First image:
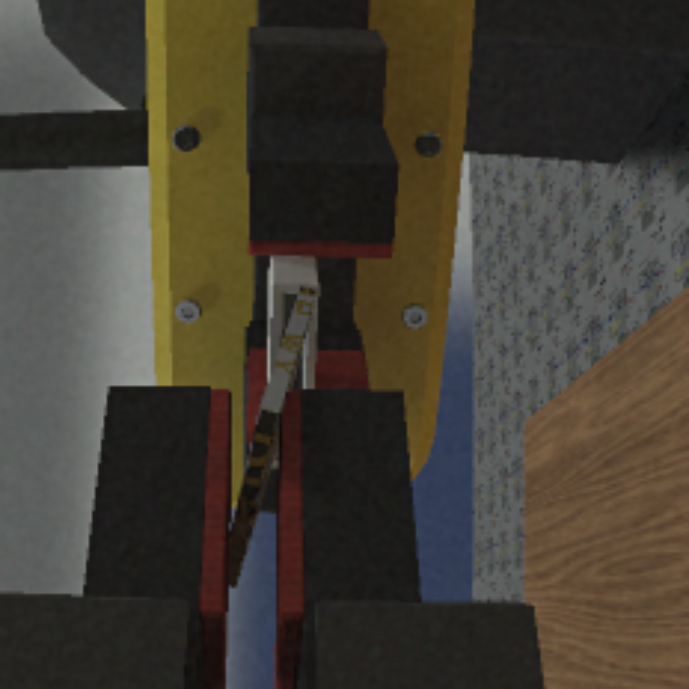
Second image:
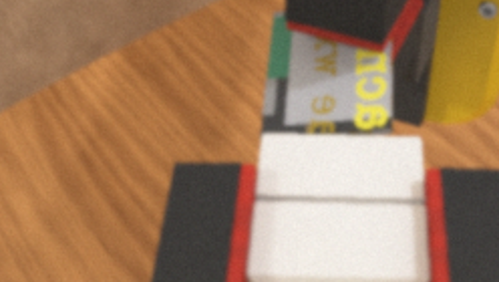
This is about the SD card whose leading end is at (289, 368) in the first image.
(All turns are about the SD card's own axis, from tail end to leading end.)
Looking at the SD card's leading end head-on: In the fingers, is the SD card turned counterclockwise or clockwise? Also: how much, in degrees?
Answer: 11 degrees counterclockwise
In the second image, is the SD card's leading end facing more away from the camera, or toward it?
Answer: toward
